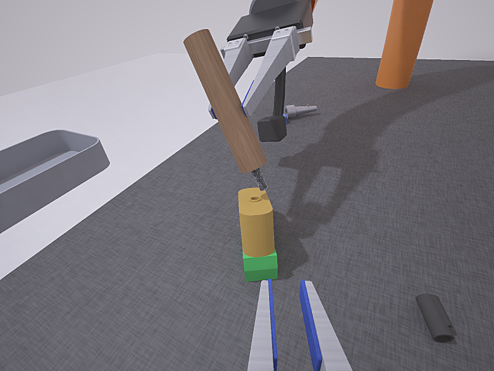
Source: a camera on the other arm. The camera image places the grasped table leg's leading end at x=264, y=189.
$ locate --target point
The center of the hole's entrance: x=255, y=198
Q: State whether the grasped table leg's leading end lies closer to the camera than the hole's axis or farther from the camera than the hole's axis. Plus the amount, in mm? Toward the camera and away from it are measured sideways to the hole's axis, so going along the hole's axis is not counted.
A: Unclear from this view: somewhere between 5.0 mm closer and 7.0 mm farther. I'd look again from closer, or from another side.

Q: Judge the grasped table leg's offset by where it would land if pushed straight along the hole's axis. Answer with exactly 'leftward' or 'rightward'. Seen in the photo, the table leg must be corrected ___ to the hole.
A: leftward

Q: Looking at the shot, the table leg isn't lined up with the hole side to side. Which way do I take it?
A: Left

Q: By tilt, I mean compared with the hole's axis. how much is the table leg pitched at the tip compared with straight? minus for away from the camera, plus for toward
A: -2°
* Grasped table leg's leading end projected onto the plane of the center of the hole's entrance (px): x=264, y=198
